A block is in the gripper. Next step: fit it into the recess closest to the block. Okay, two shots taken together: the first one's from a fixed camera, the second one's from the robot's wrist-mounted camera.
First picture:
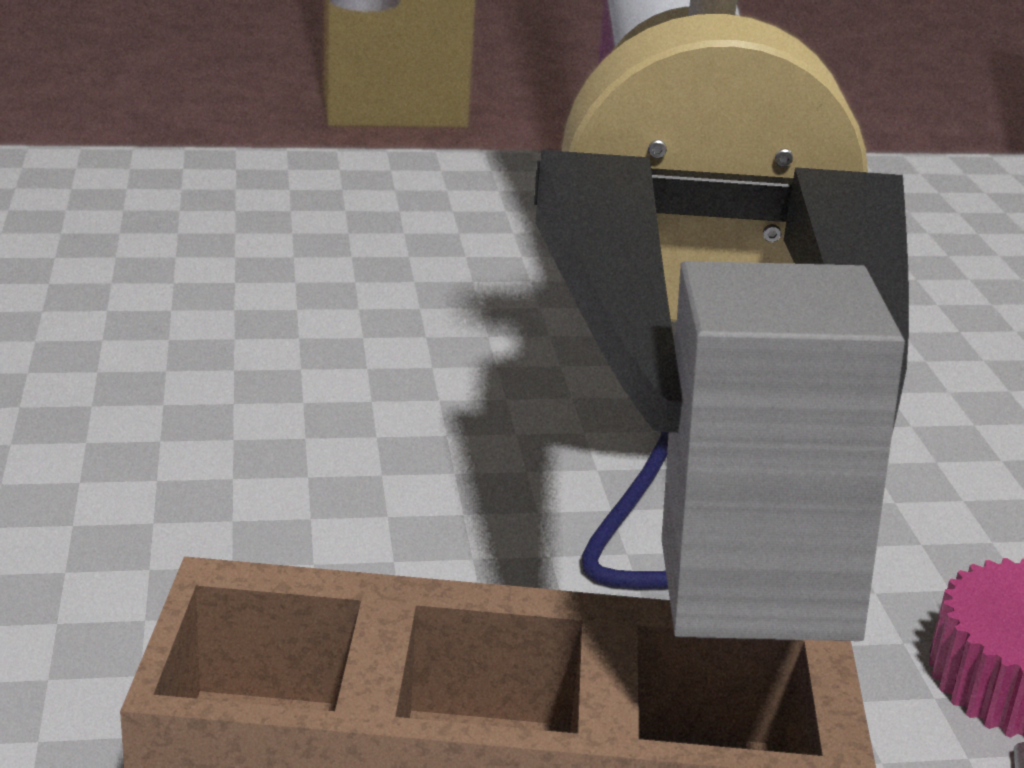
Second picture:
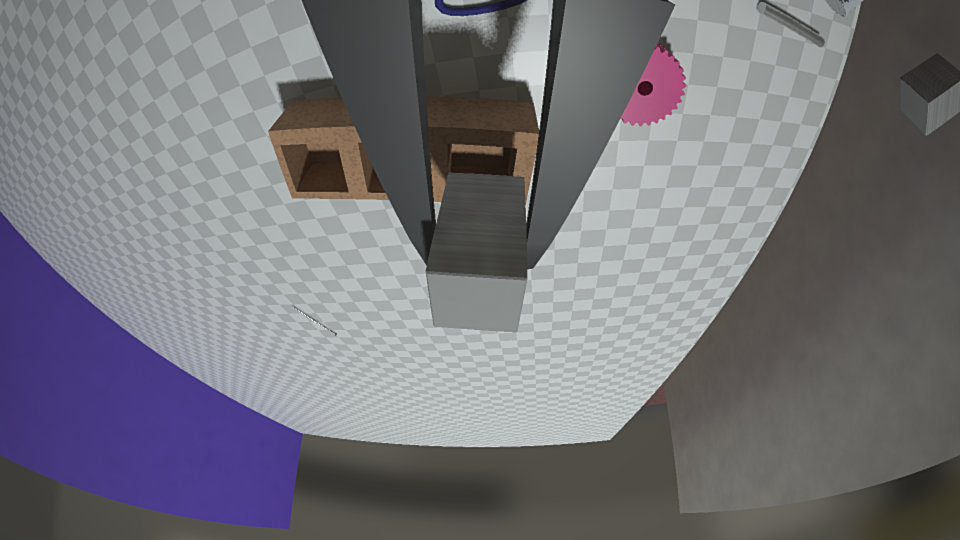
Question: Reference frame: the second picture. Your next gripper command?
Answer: Tilt the block's rear end 3 deg right and 4 deg away from the camera, pivoting on its tip. Roll it 3 deg clockwise, as seen from its rear end. Shift the block 0.3 cm left. Then guide it straight in.
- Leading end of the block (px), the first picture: [757, 590]
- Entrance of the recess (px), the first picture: [725, 687]
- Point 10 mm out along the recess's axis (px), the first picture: [731, 652]
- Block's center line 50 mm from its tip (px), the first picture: [778, 377]
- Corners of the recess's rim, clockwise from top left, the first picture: [637, 625], [804, 640], [822, 756], [638, 739]
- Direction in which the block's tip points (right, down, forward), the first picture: [-0.02, 0.91, 0.42]
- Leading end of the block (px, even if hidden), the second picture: [485, 203]
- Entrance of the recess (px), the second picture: [480, 172]
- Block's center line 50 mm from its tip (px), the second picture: [478, 274]
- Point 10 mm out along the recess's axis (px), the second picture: [479, 183]
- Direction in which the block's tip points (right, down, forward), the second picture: [0.07, -0.75, 0.66]
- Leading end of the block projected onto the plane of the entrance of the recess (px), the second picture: [486, 172]
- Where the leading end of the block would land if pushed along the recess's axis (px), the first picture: [740, 687]

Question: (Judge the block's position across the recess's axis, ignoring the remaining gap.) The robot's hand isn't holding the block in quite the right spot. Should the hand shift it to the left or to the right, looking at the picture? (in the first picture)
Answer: It should shift it to the left.
